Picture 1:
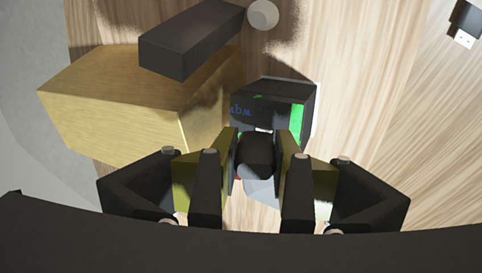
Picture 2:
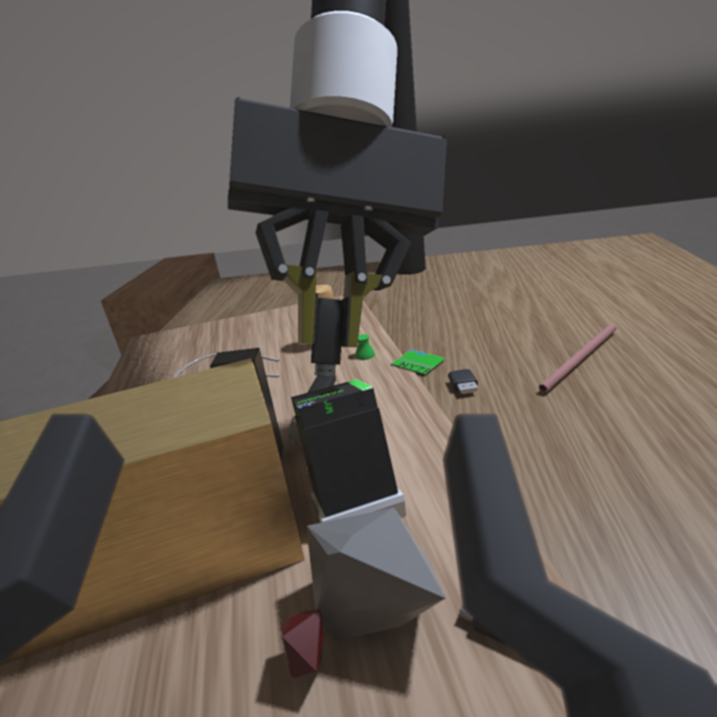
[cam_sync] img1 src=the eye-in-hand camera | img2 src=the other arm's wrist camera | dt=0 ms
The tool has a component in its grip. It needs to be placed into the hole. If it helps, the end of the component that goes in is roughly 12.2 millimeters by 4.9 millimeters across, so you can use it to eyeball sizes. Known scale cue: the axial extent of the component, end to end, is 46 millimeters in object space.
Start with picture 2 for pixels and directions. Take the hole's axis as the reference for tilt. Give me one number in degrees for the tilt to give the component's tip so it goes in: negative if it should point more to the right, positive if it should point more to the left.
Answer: -17°

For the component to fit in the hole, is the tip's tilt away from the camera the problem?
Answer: No
